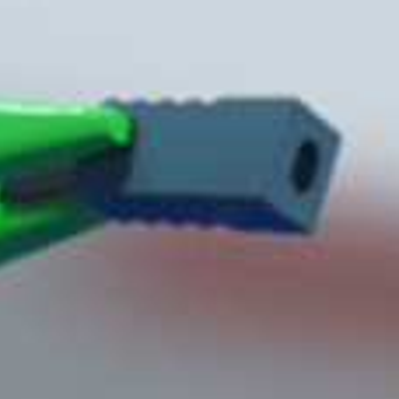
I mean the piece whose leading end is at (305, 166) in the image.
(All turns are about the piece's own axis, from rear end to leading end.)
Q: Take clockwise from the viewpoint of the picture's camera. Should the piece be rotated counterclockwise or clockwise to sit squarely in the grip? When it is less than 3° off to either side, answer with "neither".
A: Counterclockwise
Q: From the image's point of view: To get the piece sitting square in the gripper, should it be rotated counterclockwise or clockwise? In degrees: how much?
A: Counterclockwise, 8°
